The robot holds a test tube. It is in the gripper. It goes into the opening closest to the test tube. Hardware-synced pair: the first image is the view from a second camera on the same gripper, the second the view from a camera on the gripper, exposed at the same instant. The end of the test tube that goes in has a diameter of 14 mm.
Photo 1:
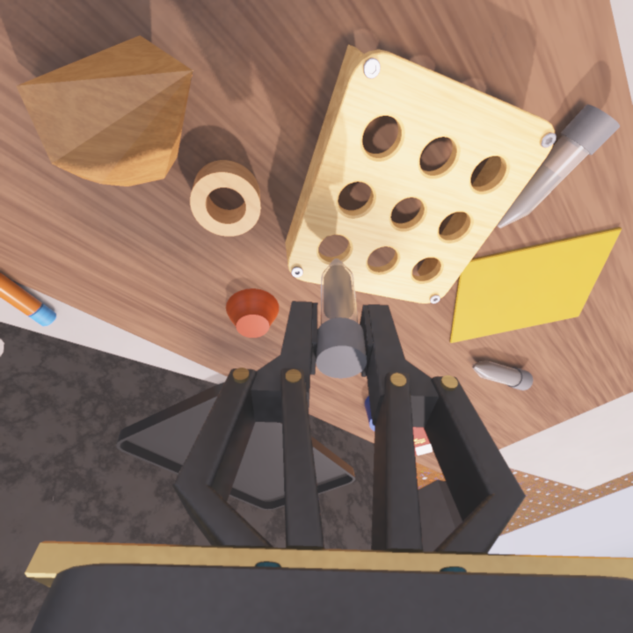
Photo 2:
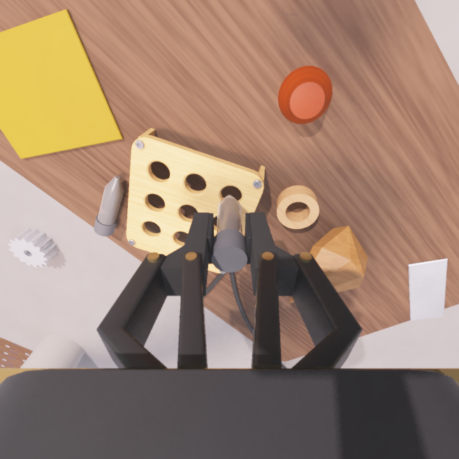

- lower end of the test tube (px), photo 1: (336, 261)
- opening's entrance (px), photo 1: (334, 250)
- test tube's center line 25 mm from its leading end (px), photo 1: (338, 297)
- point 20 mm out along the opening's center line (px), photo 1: (342, 276)
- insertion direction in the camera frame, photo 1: [-0.13, -0.69, 0.71]
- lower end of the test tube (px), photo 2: (229, 197)
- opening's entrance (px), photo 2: (230, 196)
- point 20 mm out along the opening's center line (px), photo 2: (226, 212)
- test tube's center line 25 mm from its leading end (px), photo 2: (229, 218)
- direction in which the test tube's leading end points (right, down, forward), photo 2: [0.00, -0.60, 0.80]
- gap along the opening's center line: 5.6 mm
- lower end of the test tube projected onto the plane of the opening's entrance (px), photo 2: (230, 193)
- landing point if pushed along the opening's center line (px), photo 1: (334, 254)

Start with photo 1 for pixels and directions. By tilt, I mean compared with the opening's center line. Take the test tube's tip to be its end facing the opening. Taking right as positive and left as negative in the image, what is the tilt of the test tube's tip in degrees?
7°

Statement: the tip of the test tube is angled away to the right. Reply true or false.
true

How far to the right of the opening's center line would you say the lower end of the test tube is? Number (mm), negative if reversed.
-0.7

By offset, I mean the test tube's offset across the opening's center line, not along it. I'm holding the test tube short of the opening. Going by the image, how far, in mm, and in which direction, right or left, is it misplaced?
0.7 mm, left

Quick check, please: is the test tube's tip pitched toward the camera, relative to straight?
No

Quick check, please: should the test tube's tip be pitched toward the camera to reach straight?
Yes

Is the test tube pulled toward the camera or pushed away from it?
pushed

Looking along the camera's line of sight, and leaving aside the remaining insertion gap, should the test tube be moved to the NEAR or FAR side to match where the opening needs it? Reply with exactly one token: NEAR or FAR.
NEAR
